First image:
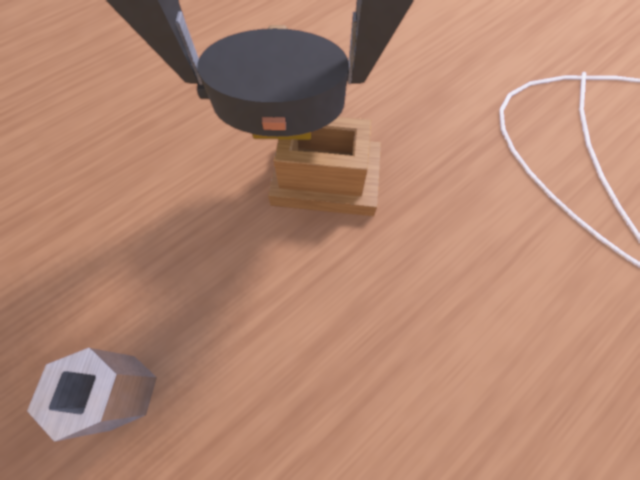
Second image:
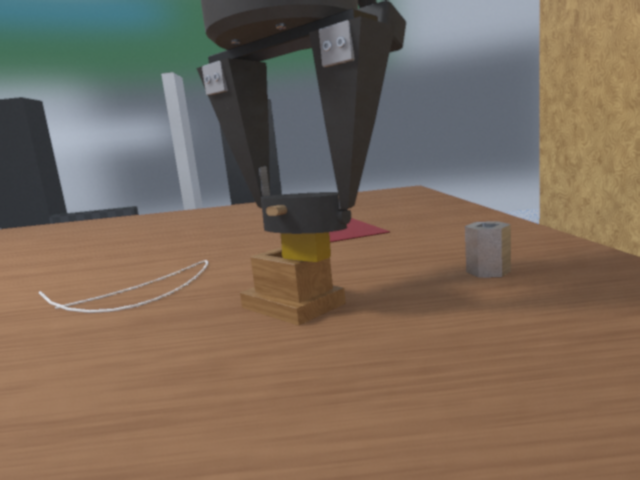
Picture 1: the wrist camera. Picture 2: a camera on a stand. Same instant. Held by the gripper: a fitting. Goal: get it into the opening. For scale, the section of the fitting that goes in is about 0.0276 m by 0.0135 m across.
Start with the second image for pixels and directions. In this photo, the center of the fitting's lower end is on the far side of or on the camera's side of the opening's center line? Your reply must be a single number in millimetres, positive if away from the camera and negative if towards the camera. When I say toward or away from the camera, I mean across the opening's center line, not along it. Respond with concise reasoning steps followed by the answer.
The second image: leading end at [306, 258], opening at [289, 254]
The first image: leading end at [282, 128], opening at [323, 139]
Let g be the gap along the axis, d the offset away from the second image's camera, and s the offset to the right in the second image
s ≈ 10.6 mm
In the second image it looks -3.7 mm out along the axis: 0.97 g + 0.23 d = -3.7
In the first image it looks 4.7 mm out along the axis: 0.64 g - 0.56 d - 0.53 s = 4.7
Solving: g = 0.4 mm, d = -17.9 mm
Answer: -17.9
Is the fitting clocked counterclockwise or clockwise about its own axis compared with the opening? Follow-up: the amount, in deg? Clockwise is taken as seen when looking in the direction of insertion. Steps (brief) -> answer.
Across its leading end, its midline runs from [290, 256] to [323, 259]
Matched to the opening, that would run from [292, 256] to [321, 260]
So it's rolled about 7° counterclockwise
Answer: counterclockwise, 7 degrees
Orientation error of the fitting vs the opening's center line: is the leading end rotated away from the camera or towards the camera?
towards
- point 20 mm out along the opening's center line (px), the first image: [324, 108]
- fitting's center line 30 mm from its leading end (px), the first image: [275, 80]
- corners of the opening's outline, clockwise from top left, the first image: [296, 124], [355, 129], [352, 154], [291, 149]
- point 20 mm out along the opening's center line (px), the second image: [285, 224]
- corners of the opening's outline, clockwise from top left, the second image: [266, 254], [283, 249], [313, 253], [295, 259]
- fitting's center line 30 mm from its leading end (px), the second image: [302, 209]
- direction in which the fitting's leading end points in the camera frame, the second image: [0.07, 0.98, 0.16]
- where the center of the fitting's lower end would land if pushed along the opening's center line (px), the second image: [306, 259]
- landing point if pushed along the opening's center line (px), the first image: [282, 129]
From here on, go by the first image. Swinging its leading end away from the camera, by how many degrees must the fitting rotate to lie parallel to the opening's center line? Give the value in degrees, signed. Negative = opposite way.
-3
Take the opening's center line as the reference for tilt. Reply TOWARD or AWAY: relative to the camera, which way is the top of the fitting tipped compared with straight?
TOWARD
